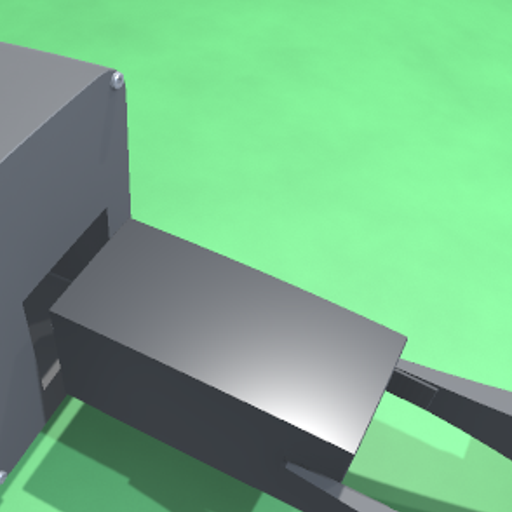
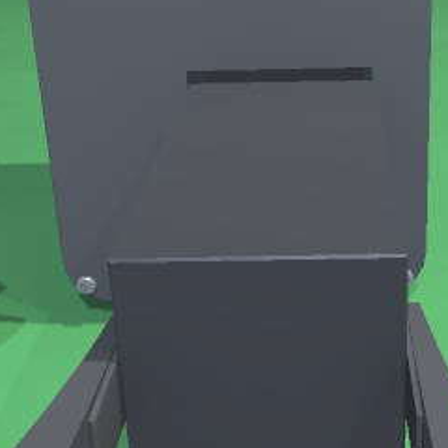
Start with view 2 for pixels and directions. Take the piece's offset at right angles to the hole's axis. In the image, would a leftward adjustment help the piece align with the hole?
Yes
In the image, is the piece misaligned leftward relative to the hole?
No
